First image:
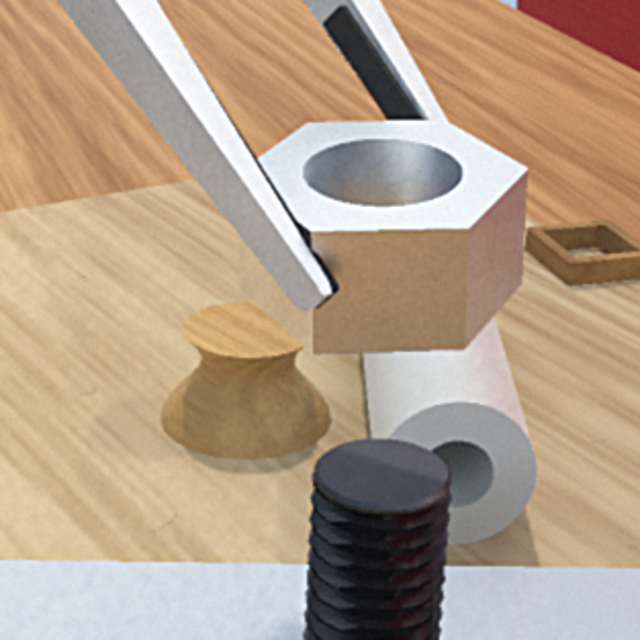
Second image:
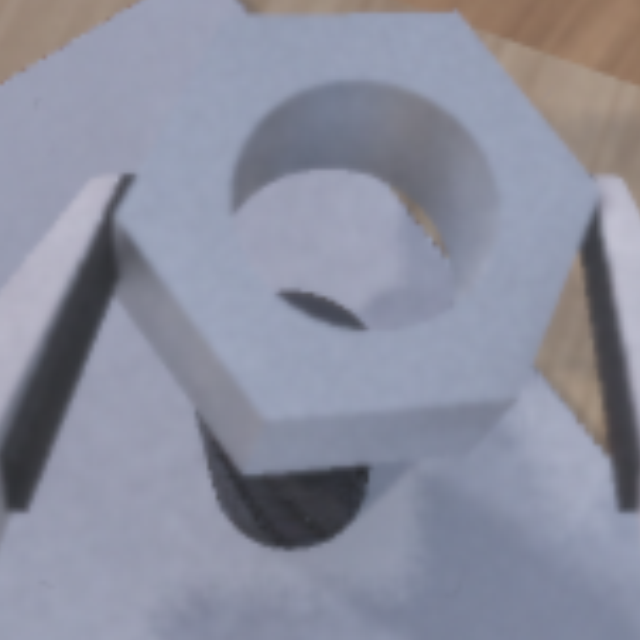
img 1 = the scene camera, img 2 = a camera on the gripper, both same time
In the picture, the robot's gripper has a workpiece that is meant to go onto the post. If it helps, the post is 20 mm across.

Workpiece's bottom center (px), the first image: (382, 288)
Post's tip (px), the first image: (382, 470)
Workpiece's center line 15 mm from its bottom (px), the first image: (382, 185)
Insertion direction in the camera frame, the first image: [-0.07, 0.95, 0.31]
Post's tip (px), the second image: (289, 378)
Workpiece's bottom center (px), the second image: (335, 279)
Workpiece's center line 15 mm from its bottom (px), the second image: (363, 211)
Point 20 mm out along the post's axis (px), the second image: (289, 317)
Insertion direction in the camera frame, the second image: [-0.09, 0.38, 0.92]
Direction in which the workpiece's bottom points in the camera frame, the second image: [-0.21, 0.39, 0.90]
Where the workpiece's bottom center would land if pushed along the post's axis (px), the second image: (329, 374)
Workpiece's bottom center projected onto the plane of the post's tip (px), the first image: (369, 482)

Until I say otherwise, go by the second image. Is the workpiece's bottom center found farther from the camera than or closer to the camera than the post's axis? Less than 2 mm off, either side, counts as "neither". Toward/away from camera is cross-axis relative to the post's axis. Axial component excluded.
neither

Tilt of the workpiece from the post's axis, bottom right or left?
Left

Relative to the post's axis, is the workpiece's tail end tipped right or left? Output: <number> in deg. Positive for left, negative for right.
-7

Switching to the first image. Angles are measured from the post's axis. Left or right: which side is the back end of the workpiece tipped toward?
Left
